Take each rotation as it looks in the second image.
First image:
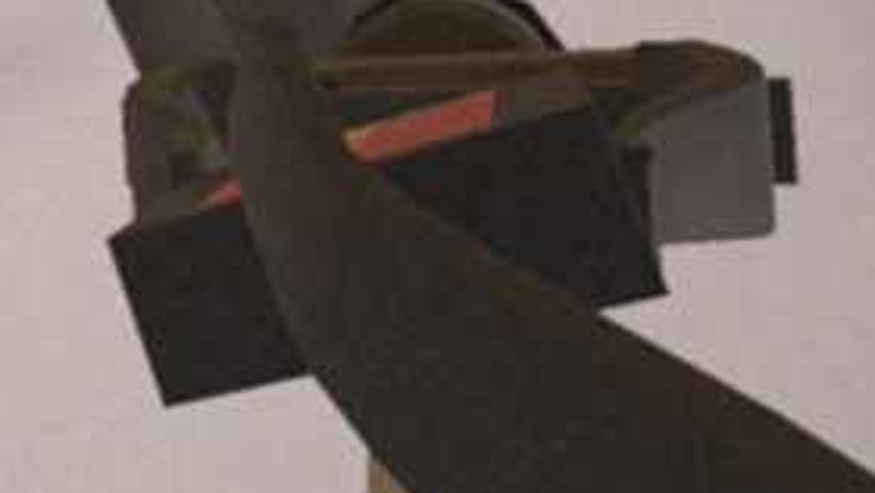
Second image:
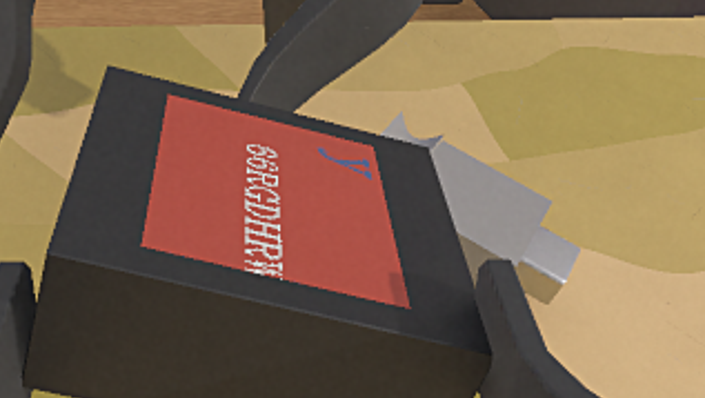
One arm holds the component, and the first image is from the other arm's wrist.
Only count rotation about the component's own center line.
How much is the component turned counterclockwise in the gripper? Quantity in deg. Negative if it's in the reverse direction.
-16
